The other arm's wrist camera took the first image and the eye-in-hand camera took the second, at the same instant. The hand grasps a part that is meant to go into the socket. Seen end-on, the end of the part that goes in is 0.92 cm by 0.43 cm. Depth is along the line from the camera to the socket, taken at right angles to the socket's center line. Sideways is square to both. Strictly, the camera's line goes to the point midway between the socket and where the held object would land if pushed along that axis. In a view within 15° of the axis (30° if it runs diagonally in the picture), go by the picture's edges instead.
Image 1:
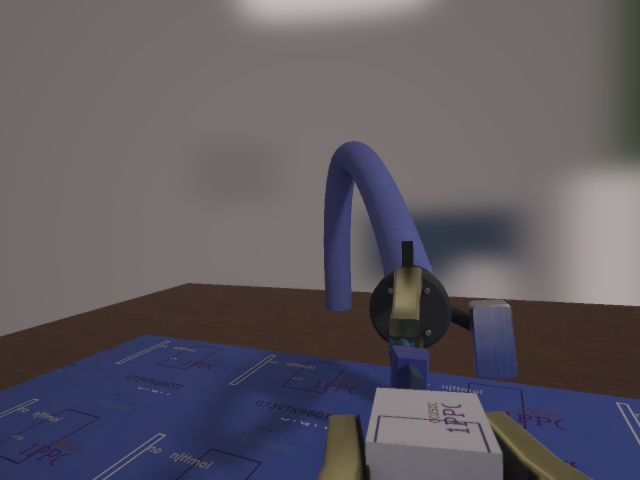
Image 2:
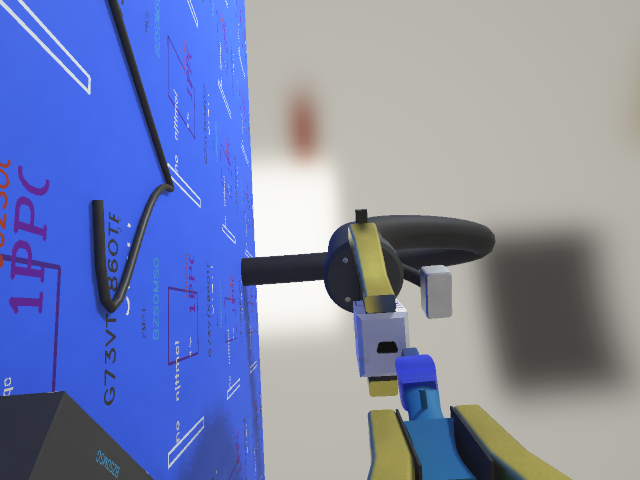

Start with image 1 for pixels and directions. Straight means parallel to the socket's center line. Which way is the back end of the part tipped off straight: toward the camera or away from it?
The back end is tipped away from the camera.
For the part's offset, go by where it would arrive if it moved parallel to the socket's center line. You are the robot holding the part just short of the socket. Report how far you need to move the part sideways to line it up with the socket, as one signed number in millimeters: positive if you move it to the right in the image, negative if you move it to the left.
+1.4 mm
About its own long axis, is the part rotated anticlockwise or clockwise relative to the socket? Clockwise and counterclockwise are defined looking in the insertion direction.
anticlockwise
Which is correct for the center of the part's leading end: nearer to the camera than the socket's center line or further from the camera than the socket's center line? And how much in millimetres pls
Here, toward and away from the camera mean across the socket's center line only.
11.1 mm nearer
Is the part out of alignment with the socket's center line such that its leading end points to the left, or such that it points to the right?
right
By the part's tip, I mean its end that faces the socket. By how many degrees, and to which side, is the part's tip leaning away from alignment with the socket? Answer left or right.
6 degrees, right
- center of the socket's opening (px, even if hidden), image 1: x=423, y=421
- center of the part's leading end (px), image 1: x=417, y=387
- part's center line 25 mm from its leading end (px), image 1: x=410, y=371
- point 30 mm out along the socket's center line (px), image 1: x=420, y=389
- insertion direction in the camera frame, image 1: [-0.22, 0.01, -0.97]
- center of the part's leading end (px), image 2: x=409, y=351
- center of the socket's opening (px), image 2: x=387, y=347
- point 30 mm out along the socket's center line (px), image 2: x=396, y=368
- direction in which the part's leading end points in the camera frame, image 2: [0.13, -0.13, 0.98]
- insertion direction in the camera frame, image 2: [0.04, -0.03, 1.00]
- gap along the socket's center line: 2.9 mm
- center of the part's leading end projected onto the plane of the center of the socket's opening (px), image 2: x=408, y=349
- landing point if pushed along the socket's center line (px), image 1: x=417, y=390
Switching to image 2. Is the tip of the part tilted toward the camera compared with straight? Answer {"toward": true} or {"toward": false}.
{"toward": true}
